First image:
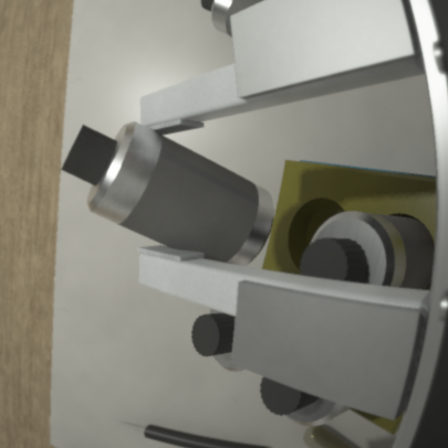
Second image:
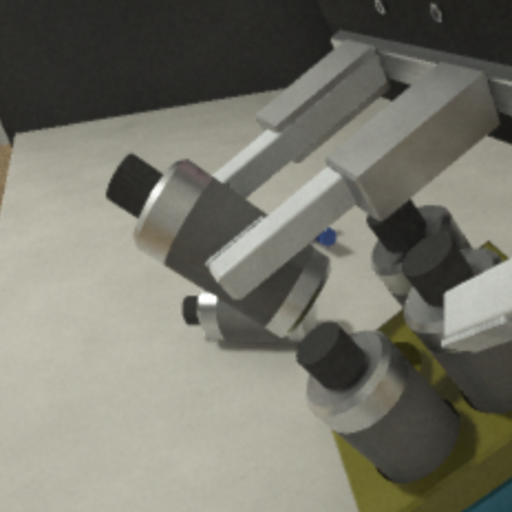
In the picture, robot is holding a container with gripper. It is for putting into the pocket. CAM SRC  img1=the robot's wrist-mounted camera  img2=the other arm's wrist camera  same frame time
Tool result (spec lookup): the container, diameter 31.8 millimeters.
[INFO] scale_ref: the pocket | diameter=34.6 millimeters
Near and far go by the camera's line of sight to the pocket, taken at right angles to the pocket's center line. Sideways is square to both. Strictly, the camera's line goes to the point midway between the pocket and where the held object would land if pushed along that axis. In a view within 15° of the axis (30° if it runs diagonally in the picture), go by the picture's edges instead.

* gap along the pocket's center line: 45 mm
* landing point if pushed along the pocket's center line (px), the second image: (381, 376)
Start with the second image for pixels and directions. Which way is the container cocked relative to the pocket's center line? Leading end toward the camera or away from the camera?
toward
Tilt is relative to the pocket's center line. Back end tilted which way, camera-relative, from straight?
Away from the camera.
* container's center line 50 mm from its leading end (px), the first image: (122, 171)
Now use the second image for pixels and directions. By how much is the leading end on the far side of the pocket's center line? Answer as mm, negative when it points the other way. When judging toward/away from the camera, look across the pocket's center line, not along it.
1
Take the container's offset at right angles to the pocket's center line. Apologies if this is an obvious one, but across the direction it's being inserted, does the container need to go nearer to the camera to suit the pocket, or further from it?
nearer
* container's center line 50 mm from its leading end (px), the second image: (174, 211)
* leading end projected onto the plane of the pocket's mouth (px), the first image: (317, 234)
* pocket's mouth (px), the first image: (318, 237)
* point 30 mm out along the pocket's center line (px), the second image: (337, 328)
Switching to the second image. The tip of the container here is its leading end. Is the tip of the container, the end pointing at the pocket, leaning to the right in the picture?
Yes
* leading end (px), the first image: (248, 231)
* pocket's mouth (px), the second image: (383, 376)
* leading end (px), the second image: (309, 300)
